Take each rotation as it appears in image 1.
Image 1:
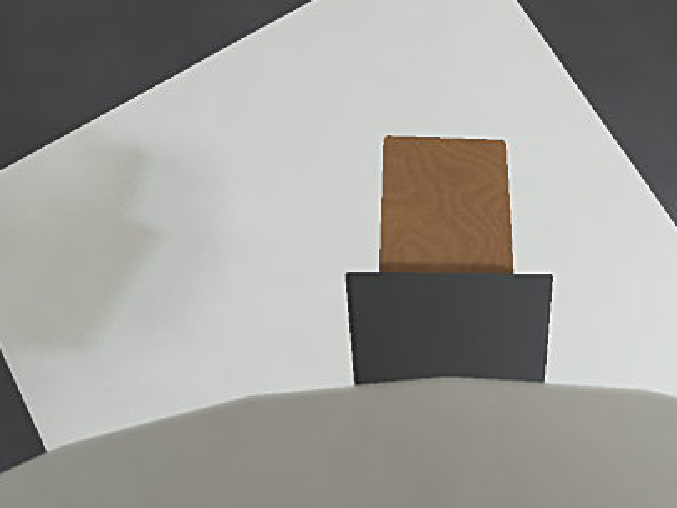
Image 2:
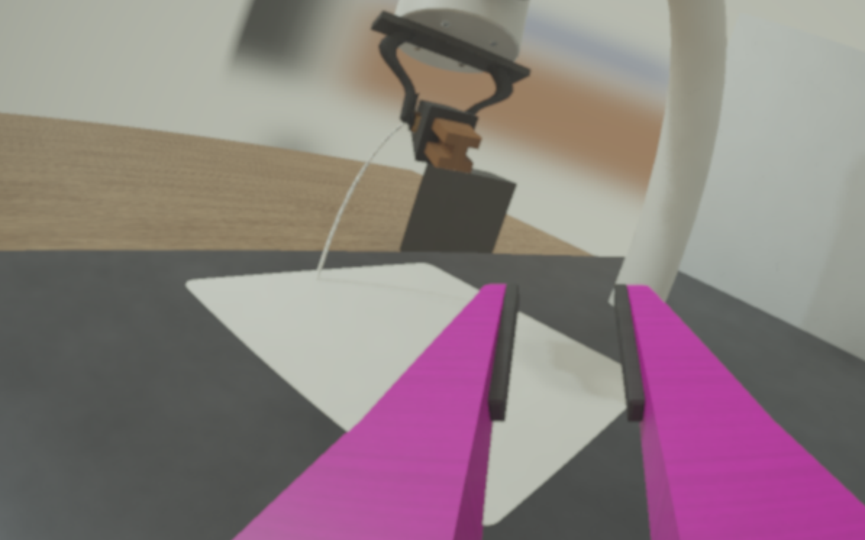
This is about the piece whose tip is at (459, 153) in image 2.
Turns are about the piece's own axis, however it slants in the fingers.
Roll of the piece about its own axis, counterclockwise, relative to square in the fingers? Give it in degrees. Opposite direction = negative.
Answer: -6

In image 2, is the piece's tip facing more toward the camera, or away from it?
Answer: toward
